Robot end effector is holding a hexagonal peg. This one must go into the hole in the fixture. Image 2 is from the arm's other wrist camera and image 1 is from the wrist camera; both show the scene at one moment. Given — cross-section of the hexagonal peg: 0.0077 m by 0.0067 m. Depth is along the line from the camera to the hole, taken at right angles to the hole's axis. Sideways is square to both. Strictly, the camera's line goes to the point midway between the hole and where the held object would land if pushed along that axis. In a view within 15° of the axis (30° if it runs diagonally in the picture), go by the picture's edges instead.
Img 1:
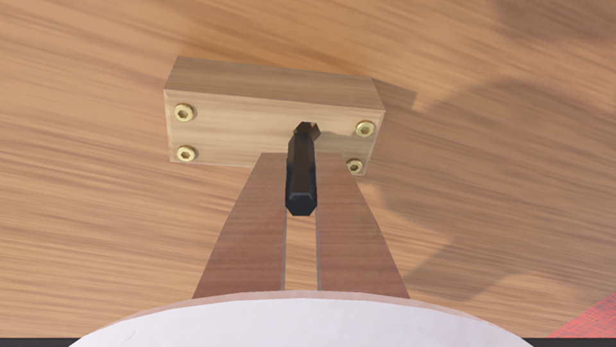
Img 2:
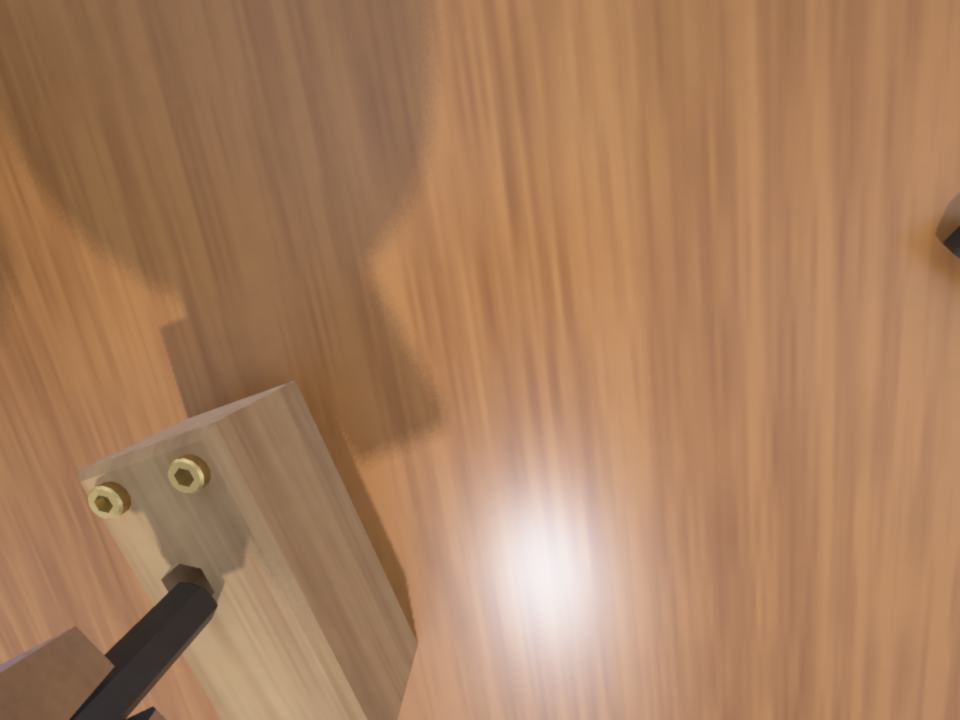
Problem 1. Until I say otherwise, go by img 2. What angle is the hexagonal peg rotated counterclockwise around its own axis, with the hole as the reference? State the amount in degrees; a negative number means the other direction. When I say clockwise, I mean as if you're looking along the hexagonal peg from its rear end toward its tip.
+8
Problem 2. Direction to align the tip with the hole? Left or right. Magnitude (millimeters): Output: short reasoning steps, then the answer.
Tip at (198, 598), hole at (187, 586)
Gap along the axis ≈ 1.6 mm
Pushed straight in, it lands at (205, 590)
Its miss has a component of 16.0 px right
Scale that way ≈ 6.51 px/mm
Offset = 16.0 / 6.51 = 2.5 mm
Final answer: Left, 2.5 mm
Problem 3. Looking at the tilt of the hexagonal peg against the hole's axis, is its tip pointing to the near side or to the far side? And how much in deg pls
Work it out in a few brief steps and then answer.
If it were straight, the hexagonal peg would be seen about 54° from end-on
It's seen about 64° from end-on
Its rear end leans 64 - 54 = 10° to the far side, so its tip points to the near side
Final answer: Near side, 10°
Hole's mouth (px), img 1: (307, 132)
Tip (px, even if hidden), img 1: (301, 142)
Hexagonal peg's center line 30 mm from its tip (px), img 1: (301, 199)
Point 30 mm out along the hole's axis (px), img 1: (316, 202)
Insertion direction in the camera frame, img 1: [-0.06, -0.65, 0.76]
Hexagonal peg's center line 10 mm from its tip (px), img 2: (134, 665)
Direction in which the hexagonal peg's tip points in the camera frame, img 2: [0.20, -0.35, 0.92]
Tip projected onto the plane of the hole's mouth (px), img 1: (300, 139)
